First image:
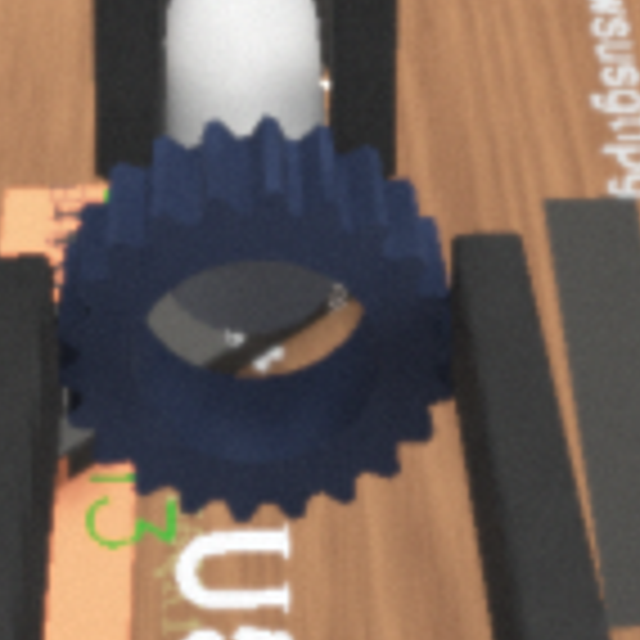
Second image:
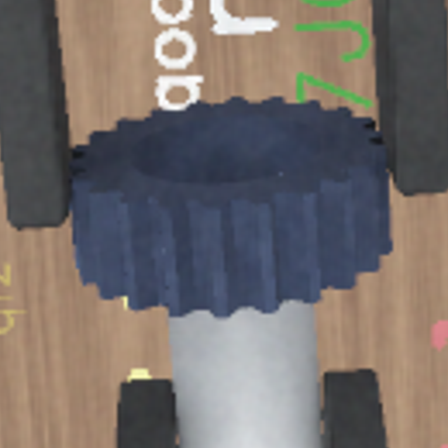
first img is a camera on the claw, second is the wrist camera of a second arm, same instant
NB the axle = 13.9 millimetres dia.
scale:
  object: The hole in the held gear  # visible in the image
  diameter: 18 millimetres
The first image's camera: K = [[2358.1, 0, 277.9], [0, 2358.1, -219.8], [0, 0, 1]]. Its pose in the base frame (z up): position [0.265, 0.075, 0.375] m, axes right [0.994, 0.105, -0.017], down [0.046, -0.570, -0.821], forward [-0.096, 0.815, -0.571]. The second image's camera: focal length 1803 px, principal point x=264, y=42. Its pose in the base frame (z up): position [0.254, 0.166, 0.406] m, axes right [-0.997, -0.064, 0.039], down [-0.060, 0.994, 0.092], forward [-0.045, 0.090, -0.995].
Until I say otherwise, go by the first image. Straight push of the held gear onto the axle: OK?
Yes. It's lined up and straight, so push it straight on.
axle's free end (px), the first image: x=251, y=261
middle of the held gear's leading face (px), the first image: x=253, y=281
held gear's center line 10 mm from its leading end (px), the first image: x=257, y=362
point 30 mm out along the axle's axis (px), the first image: x=262, y=528
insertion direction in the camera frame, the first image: [-0.03, -0.40, 0.91]
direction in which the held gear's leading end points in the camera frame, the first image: [-0.04, -0.40, 0.91]
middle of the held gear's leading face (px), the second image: x=234, y=249
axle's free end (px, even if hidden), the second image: x=237, y=273
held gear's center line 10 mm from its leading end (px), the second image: x=226, y=148
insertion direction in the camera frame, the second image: [0.07, 0.96, 0.28]
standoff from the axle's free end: 2.4 mm
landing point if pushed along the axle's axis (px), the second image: x=236, y=273
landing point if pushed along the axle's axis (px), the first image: x=252, y=262
